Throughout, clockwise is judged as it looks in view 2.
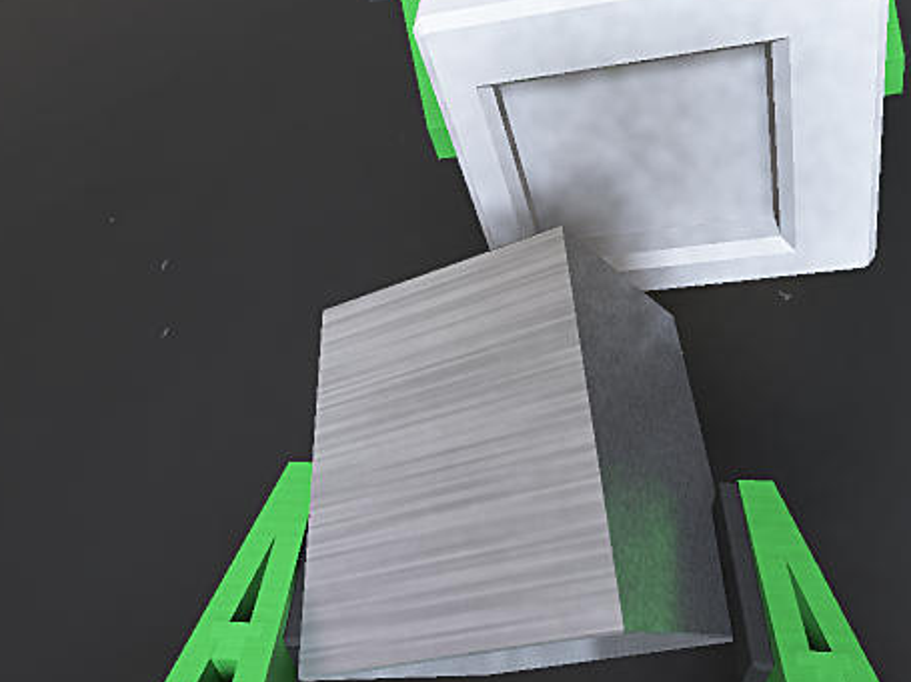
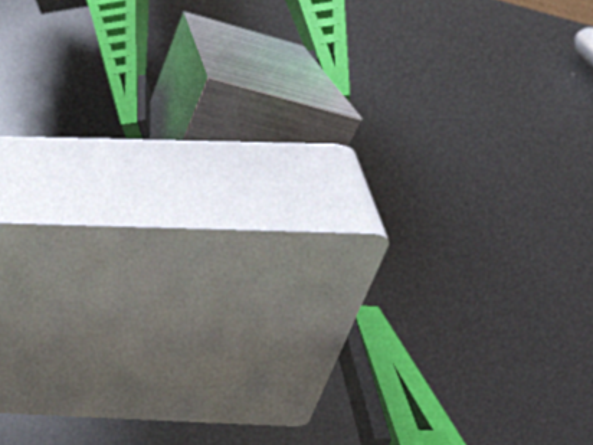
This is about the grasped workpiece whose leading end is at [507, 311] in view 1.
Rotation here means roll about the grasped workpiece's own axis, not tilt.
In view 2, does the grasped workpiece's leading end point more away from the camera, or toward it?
Toward
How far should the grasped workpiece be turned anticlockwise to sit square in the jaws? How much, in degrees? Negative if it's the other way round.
30
